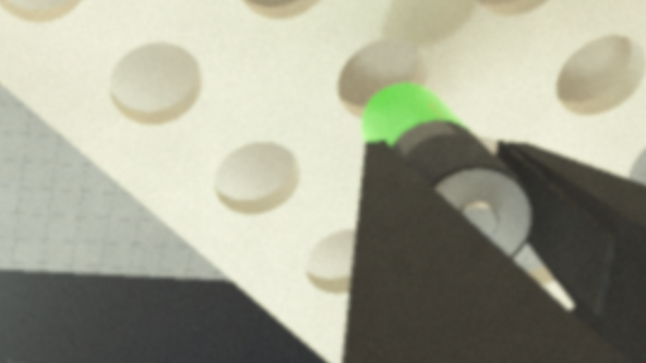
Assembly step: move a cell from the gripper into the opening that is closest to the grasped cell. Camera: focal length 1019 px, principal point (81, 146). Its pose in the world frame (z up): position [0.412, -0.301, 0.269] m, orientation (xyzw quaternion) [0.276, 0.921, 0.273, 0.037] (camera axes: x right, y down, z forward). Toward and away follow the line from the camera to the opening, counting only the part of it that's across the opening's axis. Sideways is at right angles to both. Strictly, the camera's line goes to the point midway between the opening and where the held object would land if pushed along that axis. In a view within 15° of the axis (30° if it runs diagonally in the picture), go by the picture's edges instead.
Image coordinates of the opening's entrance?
(382, 80)
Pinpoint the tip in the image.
(403, 123)
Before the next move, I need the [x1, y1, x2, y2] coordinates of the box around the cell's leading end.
[360, 83, 446, 163]
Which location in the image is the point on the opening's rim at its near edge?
(360, 48)
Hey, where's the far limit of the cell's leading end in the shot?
(426, 156)
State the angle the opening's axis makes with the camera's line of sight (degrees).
35°
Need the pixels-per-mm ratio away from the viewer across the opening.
4.6
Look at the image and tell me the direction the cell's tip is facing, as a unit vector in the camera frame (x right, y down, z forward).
[0.13, -0.26, 0.96]
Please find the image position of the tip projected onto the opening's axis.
(405, 113)
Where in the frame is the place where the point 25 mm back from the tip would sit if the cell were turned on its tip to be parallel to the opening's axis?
(462, 208)
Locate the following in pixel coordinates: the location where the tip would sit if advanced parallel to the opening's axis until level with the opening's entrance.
(380, 90)
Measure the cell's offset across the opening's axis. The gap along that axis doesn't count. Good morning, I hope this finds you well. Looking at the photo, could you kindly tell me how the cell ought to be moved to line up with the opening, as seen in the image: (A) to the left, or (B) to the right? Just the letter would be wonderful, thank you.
B
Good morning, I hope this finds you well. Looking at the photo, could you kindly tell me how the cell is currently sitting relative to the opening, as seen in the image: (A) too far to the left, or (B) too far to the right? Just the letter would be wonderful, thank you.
A
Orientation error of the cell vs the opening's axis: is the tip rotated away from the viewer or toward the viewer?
away
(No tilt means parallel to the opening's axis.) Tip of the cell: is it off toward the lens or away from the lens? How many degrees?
Away from the lens, 20°
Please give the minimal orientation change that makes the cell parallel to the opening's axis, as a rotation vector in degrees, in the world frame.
[-20, -1, 0]
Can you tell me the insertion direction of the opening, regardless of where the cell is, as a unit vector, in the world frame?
[0.00, 0.00, -1.00]
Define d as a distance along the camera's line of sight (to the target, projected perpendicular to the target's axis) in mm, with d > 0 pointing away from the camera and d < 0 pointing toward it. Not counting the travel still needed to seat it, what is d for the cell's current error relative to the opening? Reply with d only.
1.7
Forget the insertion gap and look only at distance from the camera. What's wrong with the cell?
Too far from the camera.
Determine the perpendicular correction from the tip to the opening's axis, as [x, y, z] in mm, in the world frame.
[-1.1, -1.8, 0.0]
